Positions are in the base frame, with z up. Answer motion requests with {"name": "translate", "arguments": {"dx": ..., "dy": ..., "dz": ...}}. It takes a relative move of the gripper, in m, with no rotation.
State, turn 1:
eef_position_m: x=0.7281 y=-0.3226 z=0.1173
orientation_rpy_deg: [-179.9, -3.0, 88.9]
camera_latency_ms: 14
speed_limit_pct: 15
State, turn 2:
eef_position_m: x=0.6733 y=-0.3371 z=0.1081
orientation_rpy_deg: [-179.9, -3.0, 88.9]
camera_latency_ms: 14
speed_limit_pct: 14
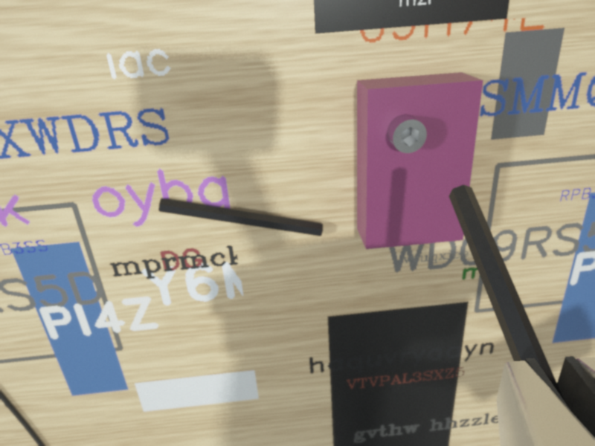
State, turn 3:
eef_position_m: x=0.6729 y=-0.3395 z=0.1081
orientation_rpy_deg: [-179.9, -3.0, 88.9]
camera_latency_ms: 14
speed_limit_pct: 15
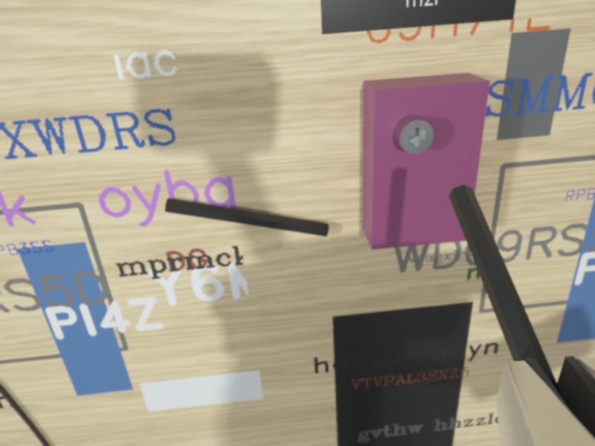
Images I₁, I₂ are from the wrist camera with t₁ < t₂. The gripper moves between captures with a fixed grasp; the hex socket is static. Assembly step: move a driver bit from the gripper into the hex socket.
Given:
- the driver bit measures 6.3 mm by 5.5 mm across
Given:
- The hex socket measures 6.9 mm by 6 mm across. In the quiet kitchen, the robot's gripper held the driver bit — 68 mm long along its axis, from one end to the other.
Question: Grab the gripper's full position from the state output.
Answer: x=0.6729 y=-0.3395 z=0.1081
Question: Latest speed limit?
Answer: 15%
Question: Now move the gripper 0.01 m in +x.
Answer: {"name": "translate", "arguments": {"dx": 0.0100, "dy": 0.0000, "dz": 0.0000}}
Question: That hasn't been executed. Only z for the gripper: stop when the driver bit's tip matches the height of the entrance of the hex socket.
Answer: {"name": "translate", "arguments": {"dx": 0.0000, "dy": 0.0000, "dz": -0.0377}}
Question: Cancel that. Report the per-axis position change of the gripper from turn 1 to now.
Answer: x=-0.0552 y=-0.0169 z=-0.0092
